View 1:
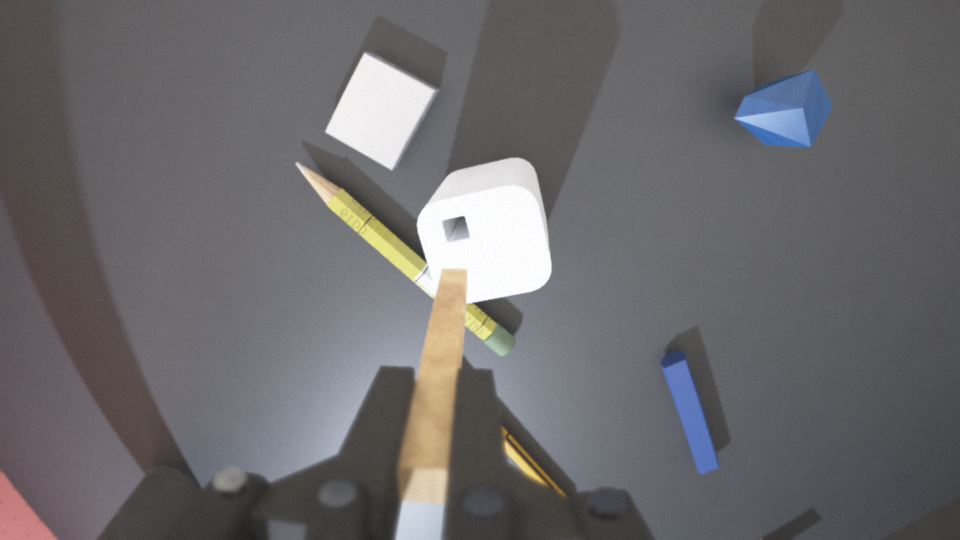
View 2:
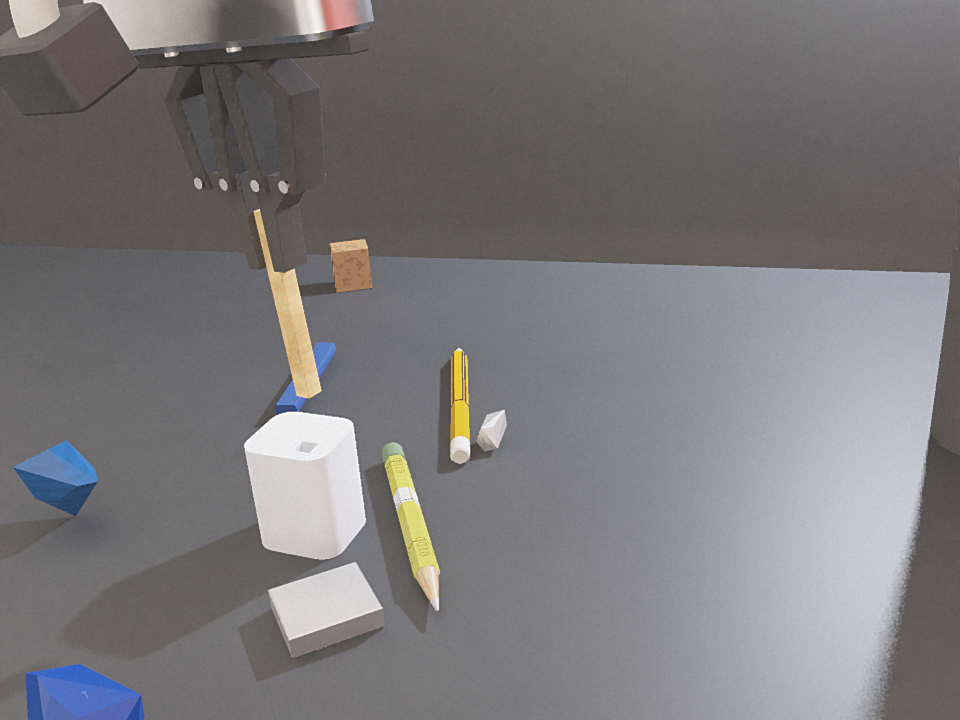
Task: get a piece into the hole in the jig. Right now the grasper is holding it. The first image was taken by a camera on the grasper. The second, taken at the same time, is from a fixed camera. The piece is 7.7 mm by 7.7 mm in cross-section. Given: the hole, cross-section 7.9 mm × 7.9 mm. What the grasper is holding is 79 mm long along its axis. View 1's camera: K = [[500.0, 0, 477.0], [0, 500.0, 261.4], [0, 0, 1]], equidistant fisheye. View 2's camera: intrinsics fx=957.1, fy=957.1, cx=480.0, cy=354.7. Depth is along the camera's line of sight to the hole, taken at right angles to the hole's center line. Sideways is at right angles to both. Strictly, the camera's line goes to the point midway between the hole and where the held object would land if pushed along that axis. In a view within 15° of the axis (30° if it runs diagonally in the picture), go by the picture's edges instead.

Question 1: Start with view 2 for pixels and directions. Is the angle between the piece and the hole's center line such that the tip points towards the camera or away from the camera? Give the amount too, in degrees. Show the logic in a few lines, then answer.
If it were straight, the piece would be seen about 64° from end-on
It's seen about 66° from end-on
Its back end leans 66 - 64 = 2° away from the camera, so its tip points towards the camera
Answer: Towards, 2°

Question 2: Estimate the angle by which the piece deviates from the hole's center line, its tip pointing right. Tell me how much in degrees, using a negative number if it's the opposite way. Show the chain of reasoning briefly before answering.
Tip at (309, 393)
50 mm back along its center line: (283, 280)
If it were straight, that would be at (292, 281)
The difference has a component of 8.6 px left
At about 2.56 px/mm, that's 8.6 / 2.56 = 3.4 mm
Its back end leans asin(3.4 / 50) = 4° that way, so its tip points right
Answer: 4

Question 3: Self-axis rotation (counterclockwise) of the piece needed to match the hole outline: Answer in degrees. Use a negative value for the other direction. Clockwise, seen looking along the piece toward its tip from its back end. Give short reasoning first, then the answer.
Across its tip, its midline runs from (302, 397) to (315, 389)
Matched to the hole, that would run from (304, 397) to (313, 389)
So it's rolled about 15° clockwise
Answer: 15

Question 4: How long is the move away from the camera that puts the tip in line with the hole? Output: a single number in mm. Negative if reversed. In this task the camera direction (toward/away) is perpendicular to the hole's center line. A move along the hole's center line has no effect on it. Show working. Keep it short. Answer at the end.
View 2: tip at (309, 393), hole at (305, 446)
View 1: tip at (454, 280), hole at (456, 229)
Let g be the gap along the axis, d the offset away from view 2's camera, and s the offset to the right in view 2
s ≈ 4.8 mm
In view 2 it looks 21.8 mm out along the axis: 0.87 g + 0.49 d = 21.8
In view 1 it looks 5.5 mm across the axis (right is positive): 0.95 d - 0.32 s = 5.5
Solving: g = 20.9 mm, d = 7.4 mm
Answer: -7.4

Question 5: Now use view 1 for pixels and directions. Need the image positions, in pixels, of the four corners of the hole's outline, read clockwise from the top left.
(441, 220), (464, 215), (471, 238), (447, 243)

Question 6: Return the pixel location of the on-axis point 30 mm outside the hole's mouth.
(440, 264)

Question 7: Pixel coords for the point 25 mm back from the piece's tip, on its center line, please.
(448, 320)

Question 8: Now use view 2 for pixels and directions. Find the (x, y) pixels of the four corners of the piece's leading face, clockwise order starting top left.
(296, 395), (309, 387), (321, 390), (309, 398)

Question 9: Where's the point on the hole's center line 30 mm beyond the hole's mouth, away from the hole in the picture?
(295, 383)

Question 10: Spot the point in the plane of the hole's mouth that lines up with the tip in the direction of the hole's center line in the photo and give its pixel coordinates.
(315, 436)

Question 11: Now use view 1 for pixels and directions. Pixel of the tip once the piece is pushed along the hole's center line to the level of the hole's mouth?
(463, 254)
